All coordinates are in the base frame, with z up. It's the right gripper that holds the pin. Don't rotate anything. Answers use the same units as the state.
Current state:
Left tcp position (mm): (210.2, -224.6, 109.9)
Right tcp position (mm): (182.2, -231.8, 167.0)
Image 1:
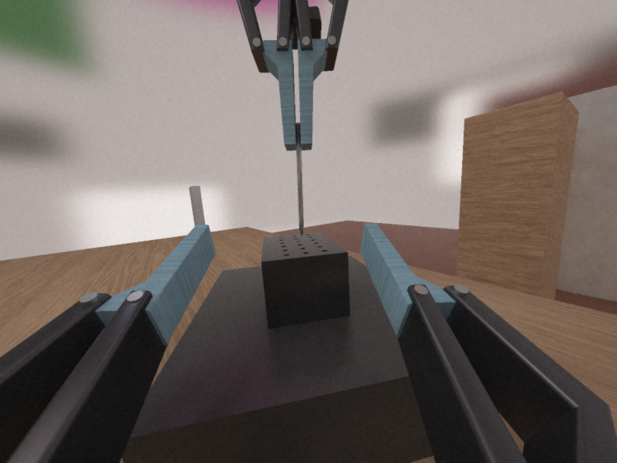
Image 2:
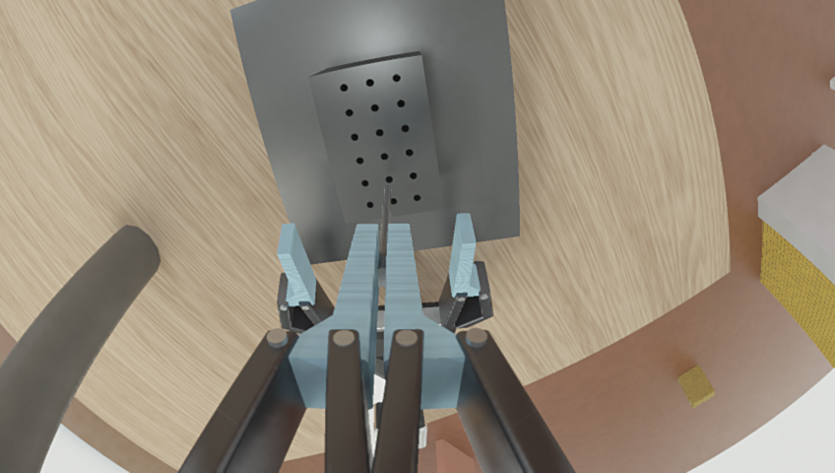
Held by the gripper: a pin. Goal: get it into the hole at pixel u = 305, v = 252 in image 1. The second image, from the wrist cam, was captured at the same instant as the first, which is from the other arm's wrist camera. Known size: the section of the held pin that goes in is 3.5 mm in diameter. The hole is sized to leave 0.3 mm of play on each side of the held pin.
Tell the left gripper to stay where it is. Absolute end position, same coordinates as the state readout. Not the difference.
(210.2, -224.6, 109.9)
